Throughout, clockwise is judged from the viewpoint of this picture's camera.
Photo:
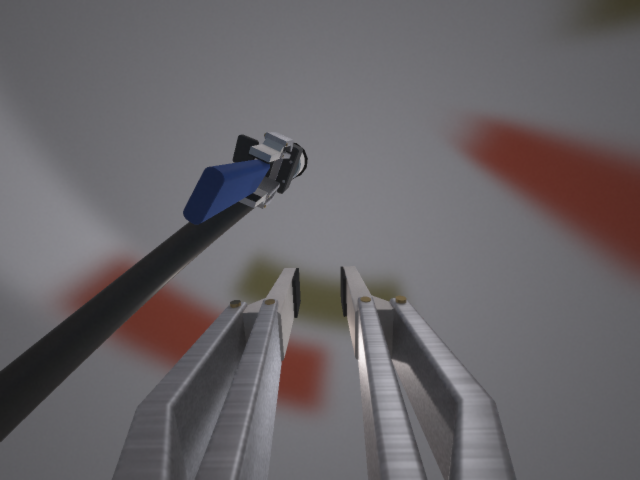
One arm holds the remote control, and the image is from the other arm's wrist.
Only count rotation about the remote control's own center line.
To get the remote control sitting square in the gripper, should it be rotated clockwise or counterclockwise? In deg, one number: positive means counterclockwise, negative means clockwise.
+12
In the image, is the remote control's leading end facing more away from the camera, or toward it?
toward
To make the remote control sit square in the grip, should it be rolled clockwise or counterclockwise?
counterclockwise
